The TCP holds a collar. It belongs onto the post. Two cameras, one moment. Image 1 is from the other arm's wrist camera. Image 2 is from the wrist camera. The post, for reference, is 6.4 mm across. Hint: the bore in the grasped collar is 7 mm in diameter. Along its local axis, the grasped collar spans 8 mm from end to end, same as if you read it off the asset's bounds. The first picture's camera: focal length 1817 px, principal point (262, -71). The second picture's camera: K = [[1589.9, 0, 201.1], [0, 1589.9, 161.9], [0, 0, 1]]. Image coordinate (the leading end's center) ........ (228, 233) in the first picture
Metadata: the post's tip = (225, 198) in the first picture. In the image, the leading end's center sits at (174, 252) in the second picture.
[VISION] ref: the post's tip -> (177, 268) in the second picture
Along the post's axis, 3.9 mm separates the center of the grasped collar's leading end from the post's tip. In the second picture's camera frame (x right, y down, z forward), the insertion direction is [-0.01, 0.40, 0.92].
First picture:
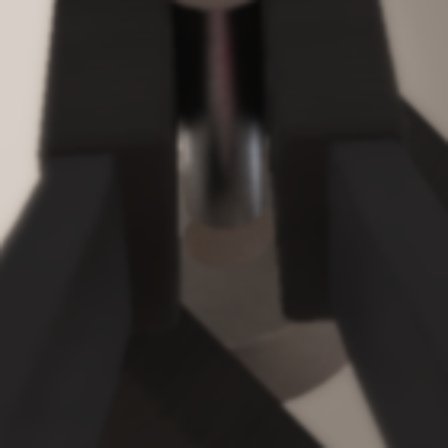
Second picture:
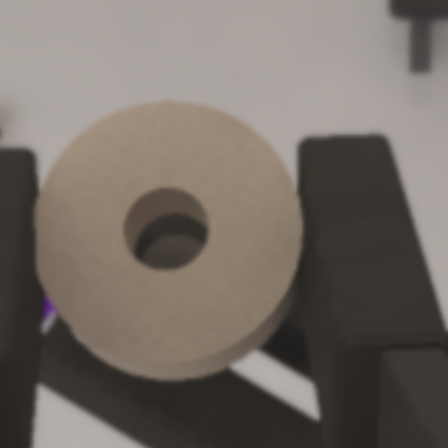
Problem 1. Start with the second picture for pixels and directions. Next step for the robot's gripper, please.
Tilt the collar's rear end 5° right and 6° away from the camera, pivoting on its leading end. Then push it straight on.
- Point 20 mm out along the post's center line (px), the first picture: (234, 374)
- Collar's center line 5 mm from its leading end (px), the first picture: (238, 277)
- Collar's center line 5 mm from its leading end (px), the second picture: (169, 237)
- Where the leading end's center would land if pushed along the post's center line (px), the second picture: (175, 268)
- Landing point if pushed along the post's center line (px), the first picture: (226, 196)

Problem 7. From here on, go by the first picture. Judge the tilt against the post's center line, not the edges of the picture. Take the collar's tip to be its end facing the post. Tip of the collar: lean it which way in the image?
Right

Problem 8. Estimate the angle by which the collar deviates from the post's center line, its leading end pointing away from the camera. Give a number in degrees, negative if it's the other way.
-1
